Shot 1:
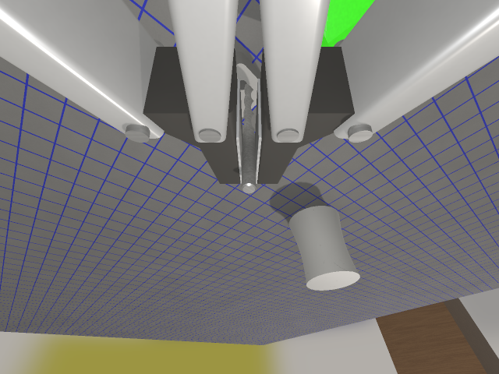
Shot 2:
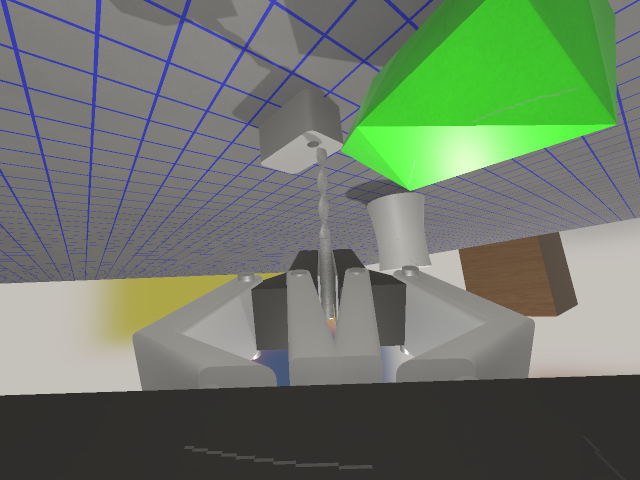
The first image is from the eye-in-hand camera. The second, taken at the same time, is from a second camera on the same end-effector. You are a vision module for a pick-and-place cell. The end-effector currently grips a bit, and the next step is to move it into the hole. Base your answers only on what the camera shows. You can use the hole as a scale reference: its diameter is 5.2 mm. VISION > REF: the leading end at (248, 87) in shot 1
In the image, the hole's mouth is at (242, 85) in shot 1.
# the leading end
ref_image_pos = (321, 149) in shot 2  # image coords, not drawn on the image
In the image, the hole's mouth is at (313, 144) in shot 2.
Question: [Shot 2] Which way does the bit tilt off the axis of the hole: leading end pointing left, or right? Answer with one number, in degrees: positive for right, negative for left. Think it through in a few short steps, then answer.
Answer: Leading end at (321, 149)
50 mm back along its center line: (326, 265)
If it were straight, that would be at (333, 264)
The difference has a component of 7.8 px left
At about 2.5 px/mm, that's 7.8 / 2.5 = 3.1 mm
Its rear end leans asin(3.1 / 50) = 4° that way, so its leading end points right
Answer: 4

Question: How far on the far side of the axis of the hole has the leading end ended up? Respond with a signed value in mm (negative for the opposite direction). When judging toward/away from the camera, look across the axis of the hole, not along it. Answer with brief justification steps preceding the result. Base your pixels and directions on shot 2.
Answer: Shot 2: leading end at (321, 149), hole at (313, 144)
Shot 1: leading end at (248, 87), hole at (242, 85)
Let g be the gap along the axis, d the offset away from shot 2's camera, and s the offset to the right in shot 2
s ≈ 3.4 mm
In shot 2 it looks 2.4 mm out along the axis: 0.87 g + 0.49 d - 0.01 s = 2.4
In shot 1 it looks 1.4 mm out along the axis: 0.38 g + 0.92 d + 0.04 s = 1.4
Solving: g = 2.6 mm, d = 0.3 mm
Answer: 0.3

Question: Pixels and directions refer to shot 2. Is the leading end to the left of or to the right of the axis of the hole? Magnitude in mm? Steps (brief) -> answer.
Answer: Leading end at (321, 149), hole at (313, 144)
Gap along the axis ≈ 2.6 mm
Pushed straight in, it lands at (320, 143)
Its miss has a component of 7.8 px right
Scale that way ≈ 2.31 px/mm
Offset = 7.8 / 2.31 = 3.4 mm
Answer: Right, 3.4 mm

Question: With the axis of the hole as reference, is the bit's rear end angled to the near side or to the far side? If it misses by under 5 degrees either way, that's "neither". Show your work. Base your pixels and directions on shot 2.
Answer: If it were straight, the bit would be seen about 62° from end-on
It's seen about 63° from end-on
Its rear end leans 63 - 62 = 1° to the far side, so its leading end points to the near side
Answer: neither
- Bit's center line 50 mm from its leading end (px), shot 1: (248, 147)
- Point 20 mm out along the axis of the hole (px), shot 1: (243, 102)
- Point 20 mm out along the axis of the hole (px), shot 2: (317, 188)
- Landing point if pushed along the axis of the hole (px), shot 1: (248, 85)

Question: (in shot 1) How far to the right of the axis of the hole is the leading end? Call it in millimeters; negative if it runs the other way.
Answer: 3.3

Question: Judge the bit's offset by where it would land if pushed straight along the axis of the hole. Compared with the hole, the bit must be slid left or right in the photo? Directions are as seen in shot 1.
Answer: Left
